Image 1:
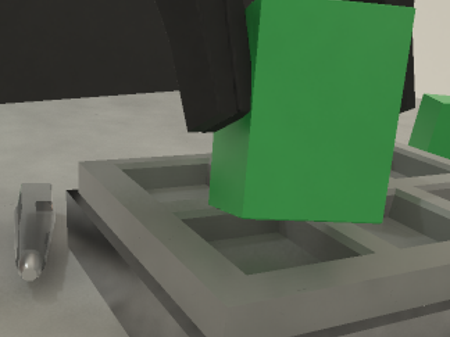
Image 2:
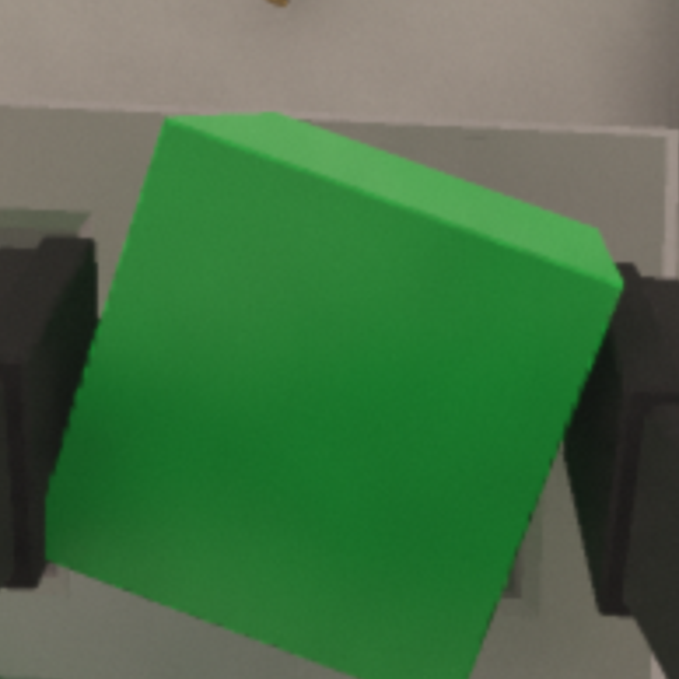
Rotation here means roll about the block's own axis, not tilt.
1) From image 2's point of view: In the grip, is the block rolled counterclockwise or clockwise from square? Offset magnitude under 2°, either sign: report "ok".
Clockwise

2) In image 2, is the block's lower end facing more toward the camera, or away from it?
Away

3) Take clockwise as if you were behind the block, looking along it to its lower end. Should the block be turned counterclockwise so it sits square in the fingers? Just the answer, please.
Yes
